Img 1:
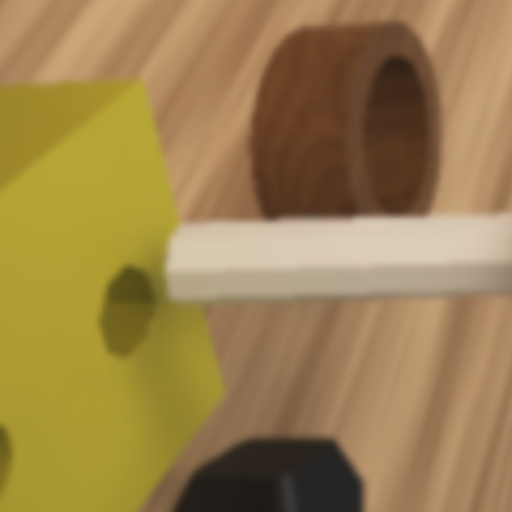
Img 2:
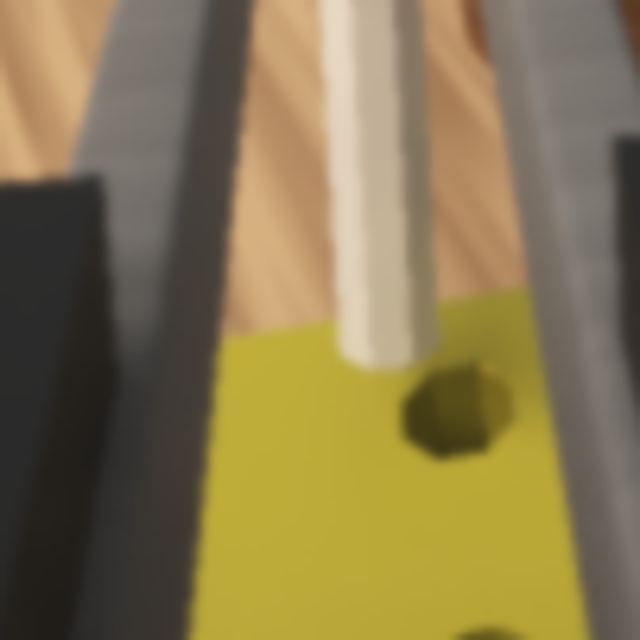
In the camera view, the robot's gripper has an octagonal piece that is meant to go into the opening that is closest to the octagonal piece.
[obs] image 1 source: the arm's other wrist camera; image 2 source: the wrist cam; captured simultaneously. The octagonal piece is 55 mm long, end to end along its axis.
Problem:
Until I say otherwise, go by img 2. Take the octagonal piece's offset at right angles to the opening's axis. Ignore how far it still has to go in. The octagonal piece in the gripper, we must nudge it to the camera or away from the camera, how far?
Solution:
To the camera, 2 mm.

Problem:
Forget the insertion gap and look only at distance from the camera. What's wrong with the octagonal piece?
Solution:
Too far from the camera.

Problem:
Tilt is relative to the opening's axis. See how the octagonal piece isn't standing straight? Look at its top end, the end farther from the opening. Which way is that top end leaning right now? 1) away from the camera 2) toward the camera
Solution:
1

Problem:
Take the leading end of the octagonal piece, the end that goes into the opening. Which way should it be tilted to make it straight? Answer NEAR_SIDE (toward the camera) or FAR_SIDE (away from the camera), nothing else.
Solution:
FAR_SIDE

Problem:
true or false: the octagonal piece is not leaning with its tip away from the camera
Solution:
true

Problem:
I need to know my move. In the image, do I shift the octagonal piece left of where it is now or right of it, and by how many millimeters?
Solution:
Right of it, 4 mm

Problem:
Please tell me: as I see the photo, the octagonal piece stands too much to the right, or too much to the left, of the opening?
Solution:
Too much to the left

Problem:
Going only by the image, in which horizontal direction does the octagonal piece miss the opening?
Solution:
Leftward

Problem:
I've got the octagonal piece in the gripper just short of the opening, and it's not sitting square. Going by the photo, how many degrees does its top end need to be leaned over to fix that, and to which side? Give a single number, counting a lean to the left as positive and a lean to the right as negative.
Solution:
7°
